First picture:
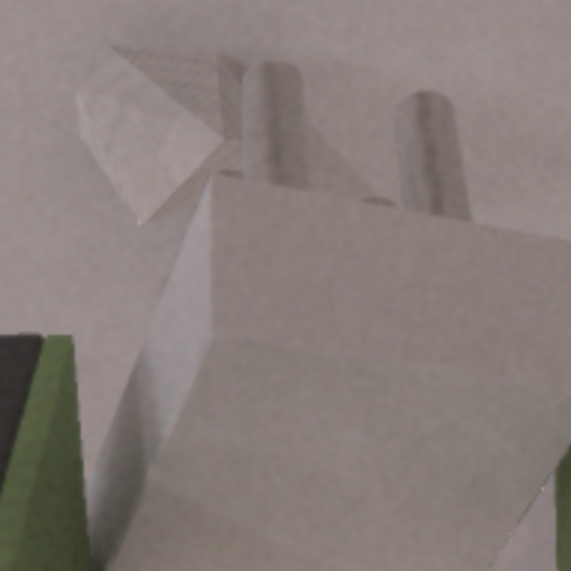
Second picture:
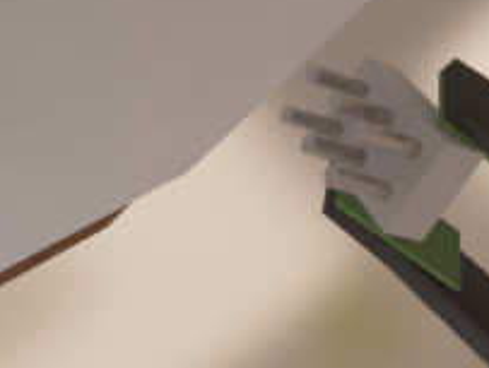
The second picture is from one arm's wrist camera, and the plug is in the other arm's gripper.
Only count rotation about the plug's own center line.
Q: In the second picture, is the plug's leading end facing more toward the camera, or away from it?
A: Toward

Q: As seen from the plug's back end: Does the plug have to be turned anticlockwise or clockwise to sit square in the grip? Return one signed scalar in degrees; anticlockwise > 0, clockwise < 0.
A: 19

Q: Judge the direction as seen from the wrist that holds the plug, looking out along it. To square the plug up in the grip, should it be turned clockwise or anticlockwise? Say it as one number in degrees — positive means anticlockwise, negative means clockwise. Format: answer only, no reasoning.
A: 19

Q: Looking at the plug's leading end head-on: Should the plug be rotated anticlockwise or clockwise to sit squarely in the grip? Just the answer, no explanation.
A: Clockwise

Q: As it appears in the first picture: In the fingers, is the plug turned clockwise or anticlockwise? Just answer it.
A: Clockwise
